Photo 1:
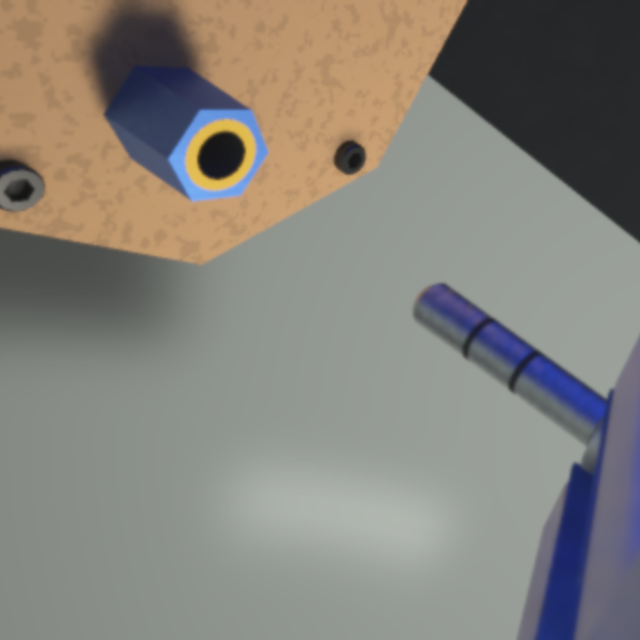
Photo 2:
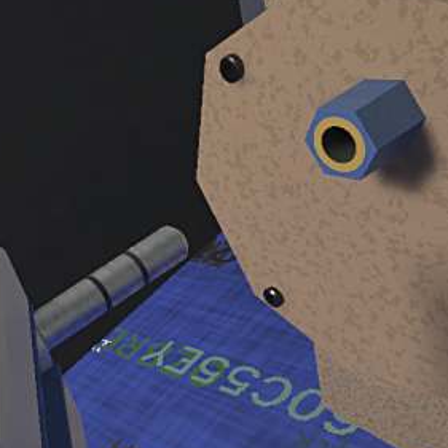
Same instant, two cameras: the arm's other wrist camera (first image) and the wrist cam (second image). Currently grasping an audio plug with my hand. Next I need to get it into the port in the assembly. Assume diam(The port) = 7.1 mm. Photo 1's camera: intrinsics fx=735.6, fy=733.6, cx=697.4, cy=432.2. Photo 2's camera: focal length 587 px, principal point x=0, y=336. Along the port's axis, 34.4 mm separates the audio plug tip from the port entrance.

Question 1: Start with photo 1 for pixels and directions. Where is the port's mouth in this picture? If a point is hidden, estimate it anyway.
x=221, y=155
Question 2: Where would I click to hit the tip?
x=426, y=299
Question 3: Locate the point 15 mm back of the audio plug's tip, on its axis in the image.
x=515, y=364
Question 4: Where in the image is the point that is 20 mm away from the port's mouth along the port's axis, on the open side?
x=337, y=235
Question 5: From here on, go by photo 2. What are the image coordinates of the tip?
x=178, y=239
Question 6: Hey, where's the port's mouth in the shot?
x=338, y=144
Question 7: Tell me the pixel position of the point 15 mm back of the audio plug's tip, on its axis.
x=106, y=287
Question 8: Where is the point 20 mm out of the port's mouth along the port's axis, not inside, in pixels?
x=249, y=202
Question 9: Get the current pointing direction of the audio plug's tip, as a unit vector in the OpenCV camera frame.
[0.82, -0.54, 0.17]
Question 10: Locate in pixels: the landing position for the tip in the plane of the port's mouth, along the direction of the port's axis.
x=334, y=139
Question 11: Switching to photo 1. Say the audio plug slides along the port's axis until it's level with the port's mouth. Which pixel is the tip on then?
x=225, y=162
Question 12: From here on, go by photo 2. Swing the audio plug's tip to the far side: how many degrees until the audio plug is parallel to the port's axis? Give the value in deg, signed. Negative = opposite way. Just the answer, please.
-2
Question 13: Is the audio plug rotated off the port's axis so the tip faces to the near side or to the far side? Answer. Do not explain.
Far side
